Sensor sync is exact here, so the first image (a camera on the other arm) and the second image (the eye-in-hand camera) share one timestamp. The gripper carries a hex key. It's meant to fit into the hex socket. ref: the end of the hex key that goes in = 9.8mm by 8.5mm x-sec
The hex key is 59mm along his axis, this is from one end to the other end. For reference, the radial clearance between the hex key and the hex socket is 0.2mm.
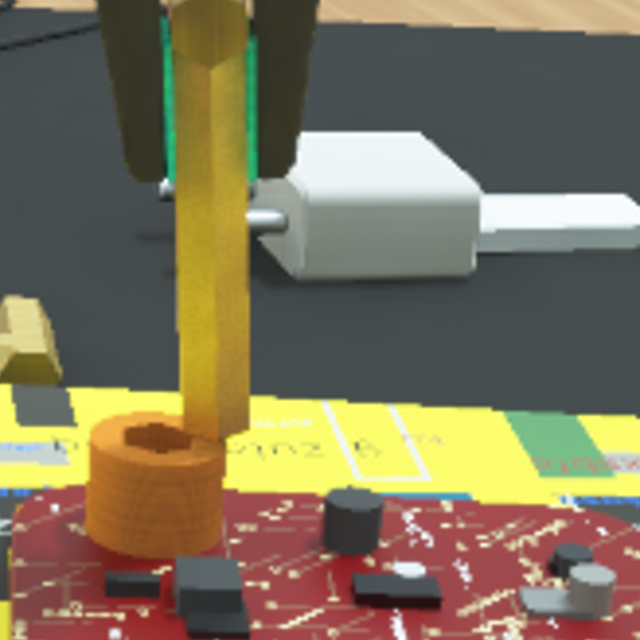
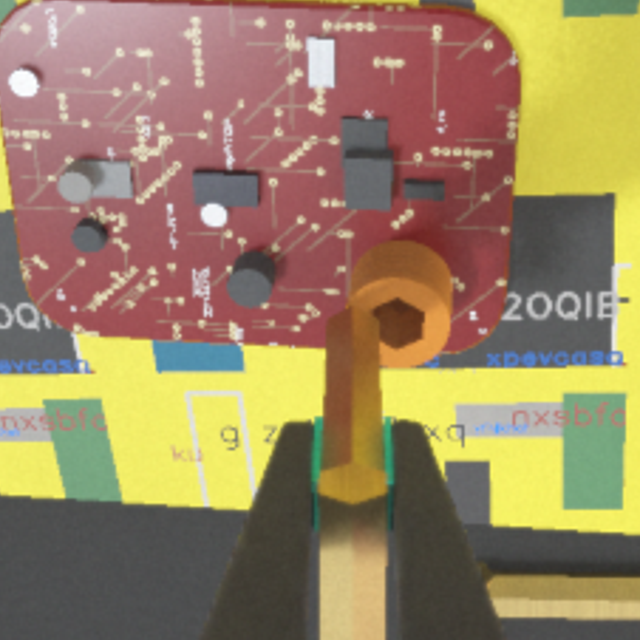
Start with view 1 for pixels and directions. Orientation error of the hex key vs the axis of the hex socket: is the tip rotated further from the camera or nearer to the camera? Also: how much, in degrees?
7° further
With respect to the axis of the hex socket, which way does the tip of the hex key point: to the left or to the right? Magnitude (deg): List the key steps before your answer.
Tip at (215, 425)
50 mm back along its center line: (207, 47)
If it were straight, that would be at (244, 32)
The difference has a component of 36.0 px to the left
At about 8.61 px/mm, that's 36.0 / 8.61 = 4.2 mm
Its rear end leans asin(4.2 / 50) = 5° that way, so its tip points to the right
Final answer: 5° right
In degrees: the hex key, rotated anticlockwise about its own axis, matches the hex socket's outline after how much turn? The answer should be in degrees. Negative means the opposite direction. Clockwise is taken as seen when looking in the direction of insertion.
0
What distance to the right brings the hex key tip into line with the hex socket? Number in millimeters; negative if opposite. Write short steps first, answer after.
Tip at (215, 425), hex socket at (158, 437)
Gap along the axis ≈ 1.8 mm
Pushed straight in, it lands at (214, 438)
Its miss has a component of 55.9 px to the right
Scale that way ≈ 7.91 px/mm
Offset = 55.9 / 7.91 = 7.1 mm
Final answer: -7.1
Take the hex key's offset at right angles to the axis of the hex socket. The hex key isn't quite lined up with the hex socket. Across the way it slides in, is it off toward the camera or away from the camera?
away
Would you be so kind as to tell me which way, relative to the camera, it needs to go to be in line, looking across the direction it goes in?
Toward the camera
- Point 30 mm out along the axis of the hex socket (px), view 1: (173, 209)
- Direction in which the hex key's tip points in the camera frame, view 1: [-0.03, 0.79, 0.61]
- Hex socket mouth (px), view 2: (396, 324)
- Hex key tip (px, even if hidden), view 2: (352, 330)
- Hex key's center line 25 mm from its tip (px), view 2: (352, 404)
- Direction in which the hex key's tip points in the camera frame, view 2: [-0.01, -0.43, 0.90]
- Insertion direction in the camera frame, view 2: [0.09, -0.53, 0.85]
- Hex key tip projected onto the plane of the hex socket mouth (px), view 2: (353, 325)
